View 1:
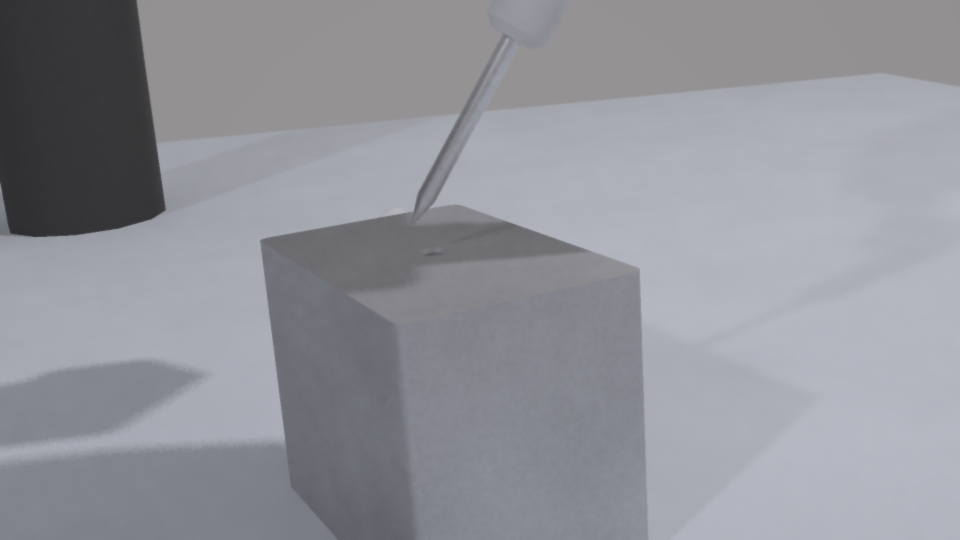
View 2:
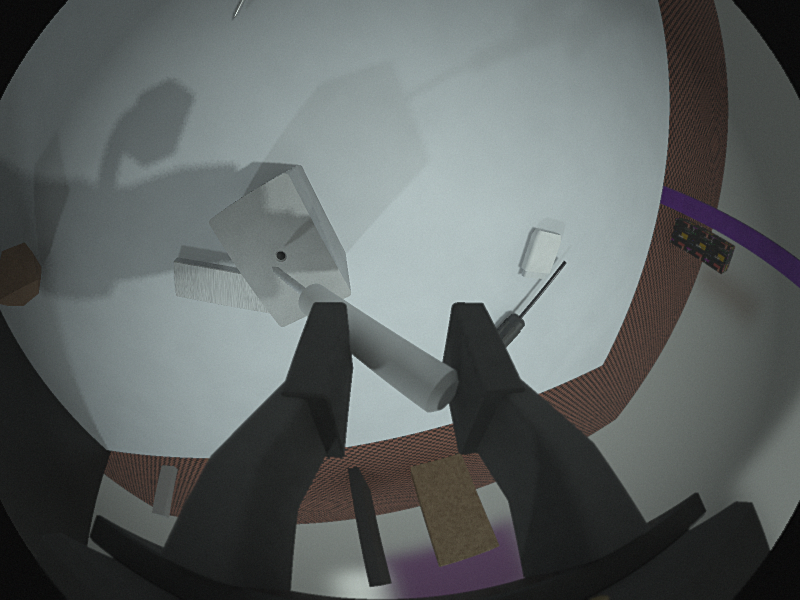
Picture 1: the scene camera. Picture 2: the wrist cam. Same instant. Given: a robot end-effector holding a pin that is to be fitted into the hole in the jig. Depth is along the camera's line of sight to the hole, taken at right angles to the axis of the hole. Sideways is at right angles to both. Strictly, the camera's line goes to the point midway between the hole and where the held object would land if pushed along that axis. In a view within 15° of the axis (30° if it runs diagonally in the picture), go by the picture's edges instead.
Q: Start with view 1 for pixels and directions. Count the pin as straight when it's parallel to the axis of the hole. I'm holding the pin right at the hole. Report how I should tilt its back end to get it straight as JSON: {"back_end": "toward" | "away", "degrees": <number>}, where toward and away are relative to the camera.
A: {"back_end": "toward", "degrees": 1.6}
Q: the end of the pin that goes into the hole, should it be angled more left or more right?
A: right
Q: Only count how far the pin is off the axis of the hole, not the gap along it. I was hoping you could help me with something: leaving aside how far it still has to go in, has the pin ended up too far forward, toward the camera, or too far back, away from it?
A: forward
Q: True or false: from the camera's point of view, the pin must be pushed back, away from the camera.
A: True
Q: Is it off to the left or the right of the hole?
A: left
